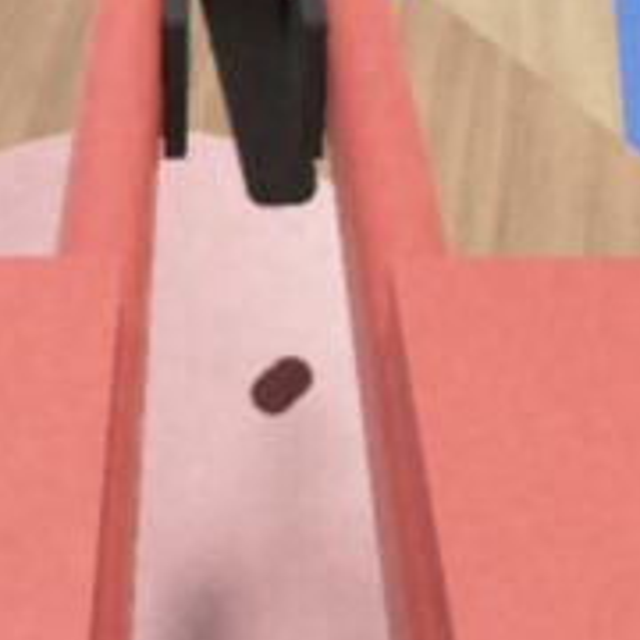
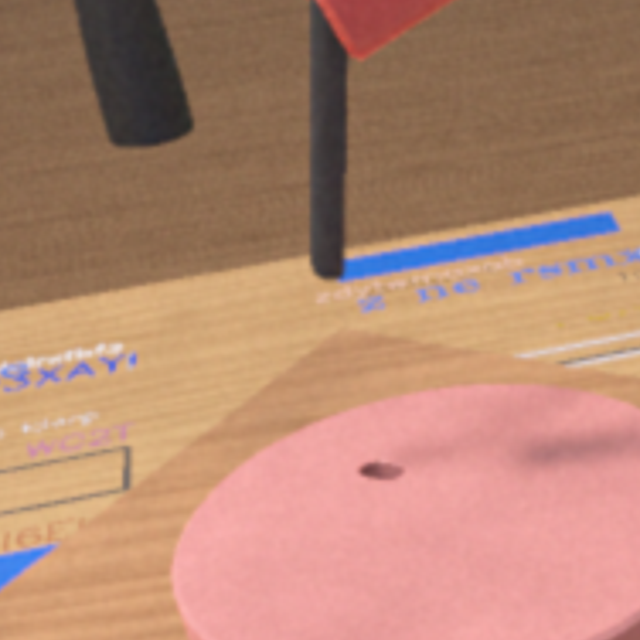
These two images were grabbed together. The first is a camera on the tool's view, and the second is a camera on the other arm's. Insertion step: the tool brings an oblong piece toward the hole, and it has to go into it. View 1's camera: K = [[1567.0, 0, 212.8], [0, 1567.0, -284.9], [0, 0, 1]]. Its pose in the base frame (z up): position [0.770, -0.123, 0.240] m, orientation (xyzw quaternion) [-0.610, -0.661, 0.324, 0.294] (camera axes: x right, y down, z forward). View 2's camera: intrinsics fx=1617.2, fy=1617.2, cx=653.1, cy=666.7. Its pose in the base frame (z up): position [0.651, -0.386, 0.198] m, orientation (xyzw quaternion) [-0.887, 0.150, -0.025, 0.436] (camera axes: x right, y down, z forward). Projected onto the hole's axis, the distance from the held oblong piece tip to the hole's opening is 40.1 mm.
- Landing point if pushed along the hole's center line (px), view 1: (275, 372)
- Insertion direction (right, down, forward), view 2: [0.09, 0.78, 0.62]
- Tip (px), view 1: (281, 186)
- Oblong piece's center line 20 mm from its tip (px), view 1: (265, 106)
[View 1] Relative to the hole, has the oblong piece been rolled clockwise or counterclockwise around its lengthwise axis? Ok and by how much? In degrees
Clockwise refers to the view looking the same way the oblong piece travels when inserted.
42 degrees clockwise
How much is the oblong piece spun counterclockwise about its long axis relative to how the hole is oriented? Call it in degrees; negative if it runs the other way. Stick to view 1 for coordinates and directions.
-42
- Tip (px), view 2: (327, 269)
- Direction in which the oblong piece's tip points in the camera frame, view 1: [0.12, 0.64, 0.76]
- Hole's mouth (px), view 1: (281, 385)
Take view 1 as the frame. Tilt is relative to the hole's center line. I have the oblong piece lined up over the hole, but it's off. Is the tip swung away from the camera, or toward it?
Away from the camera.
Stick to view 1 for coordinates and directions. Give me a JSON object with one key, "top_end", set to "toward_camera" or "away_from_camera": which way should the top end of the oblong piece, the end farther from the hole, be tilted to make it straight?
{"top_end": "away_from_camera"}
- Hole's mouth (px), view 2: (381, 470)
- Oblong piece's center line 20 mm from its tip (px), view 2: (328, 154)
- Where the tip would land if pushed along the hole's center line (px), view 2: (373, 474)
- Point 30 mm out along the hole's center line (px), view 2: (348, 320)
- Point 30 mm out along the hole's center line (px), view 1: (287, 251)
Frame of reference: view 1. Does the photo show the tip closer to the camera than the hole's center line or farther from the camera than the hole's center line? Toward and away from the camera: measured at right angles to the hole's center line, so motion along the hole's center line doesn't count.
Farther
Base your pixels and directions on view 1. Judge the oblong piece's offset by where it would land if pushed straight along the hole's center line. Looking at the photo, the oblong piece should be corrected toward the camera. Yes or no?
Yes
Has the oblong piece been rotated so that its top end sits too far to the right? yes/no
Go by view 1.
no
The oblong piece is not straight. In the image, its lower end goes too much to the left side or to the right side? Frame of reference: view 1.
right
